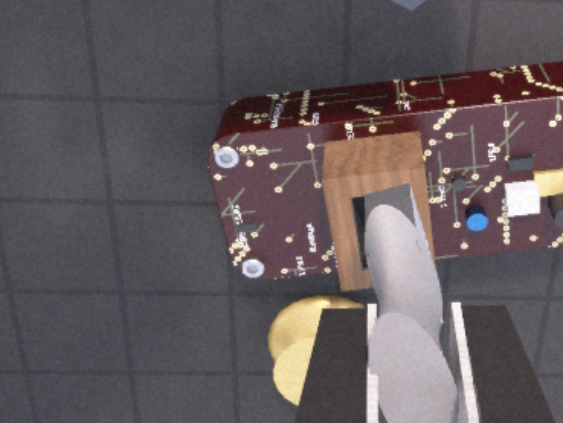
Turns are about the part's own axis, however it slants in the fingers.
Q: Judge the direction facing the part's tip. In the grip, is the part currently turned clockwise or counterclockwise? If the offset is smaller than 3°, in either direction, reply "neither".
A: Clockwise
